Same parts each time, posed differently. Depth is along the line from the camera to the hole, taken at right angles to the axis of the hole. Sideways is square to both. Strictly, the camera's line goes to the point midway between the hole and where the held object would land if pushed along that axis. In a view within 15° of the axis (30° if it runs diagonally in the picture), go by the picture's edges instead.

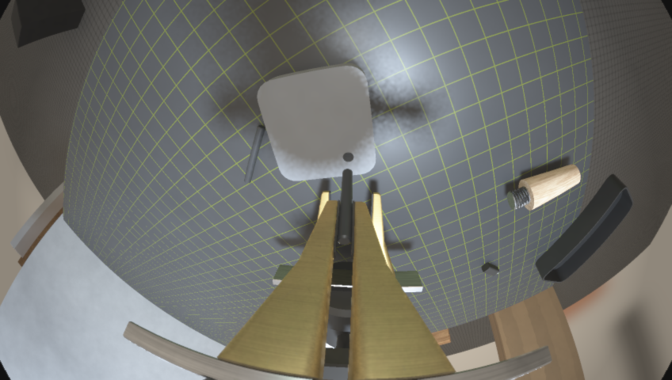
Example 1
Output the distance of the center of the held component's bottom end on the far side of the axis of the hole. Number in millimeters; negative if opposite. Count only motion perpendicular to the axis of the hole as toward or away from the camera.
0.0
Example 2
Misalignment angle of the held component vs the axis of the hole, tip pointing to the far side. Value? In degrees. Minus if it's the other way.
0
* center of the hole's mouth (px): [348, 157]
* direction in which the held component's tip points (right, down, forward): [0.07, -0.60, 0.80]

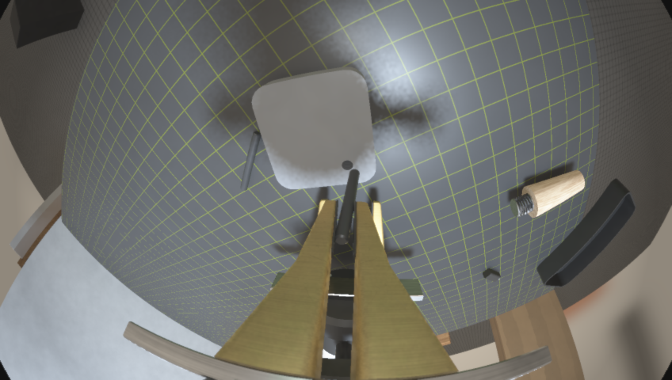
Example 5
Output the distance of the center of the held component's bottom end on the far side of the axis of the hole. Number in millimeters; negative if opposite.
-1.3
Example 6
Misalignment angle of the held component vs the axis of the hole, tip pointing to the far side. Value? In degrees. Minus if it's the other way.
0
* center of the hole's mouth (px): [347, 165]
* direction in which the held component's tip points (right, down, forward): [0.17, -0.59, 0.79]

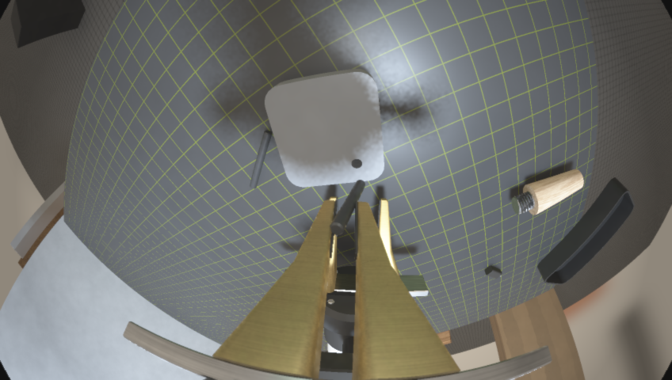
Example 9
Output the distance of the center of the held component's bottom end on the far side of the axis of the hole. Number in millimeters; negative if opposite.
3.7
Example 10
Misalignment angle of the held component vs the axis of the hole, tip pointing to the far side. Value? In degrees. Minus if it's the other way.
15
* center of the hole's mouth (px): [356, 163]
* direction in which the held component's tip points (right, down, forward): [0.28, -0.37, 0.89]

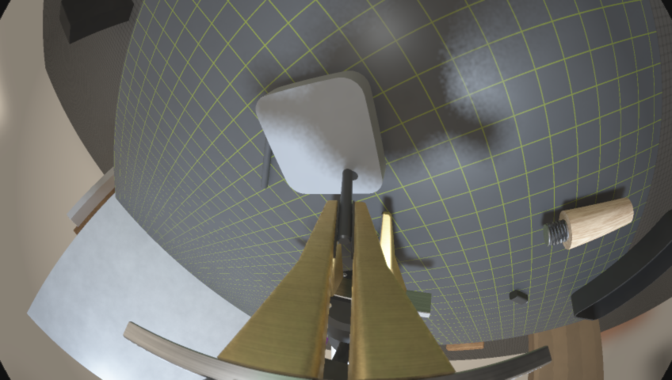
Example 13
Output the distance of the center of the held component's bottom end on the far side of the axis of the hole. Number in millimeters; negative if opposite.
-2.1
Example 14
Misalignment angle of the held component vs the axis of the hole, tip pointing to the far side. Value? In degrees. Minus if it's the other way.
9
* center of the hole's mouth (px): [352, 175]
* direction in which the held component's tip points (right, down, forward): [0.07, -0.60, 0.80]

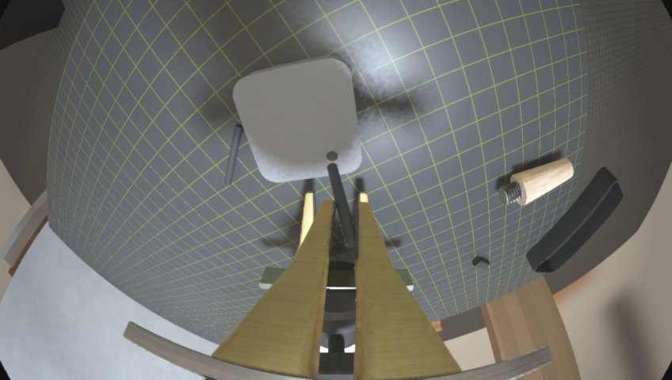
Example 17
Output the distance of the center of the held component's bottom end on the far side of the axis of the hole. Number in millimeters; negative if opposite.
0.0
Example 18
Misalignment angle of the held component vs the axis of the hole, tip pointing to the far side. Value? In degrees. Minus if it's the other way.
-6
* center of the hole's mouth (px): [332, 156]
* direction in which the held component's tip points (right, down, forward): [-0.18, -0.70, 0.69]

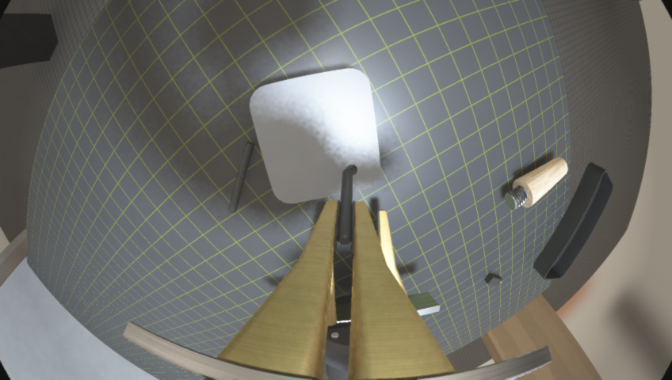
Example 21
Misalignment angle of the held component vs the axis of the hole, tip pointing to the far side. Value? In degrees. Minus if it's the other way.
-7
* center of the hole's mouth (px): [351, 170]
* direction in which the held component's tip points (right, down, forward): [0.07, -0.60, 0.80]
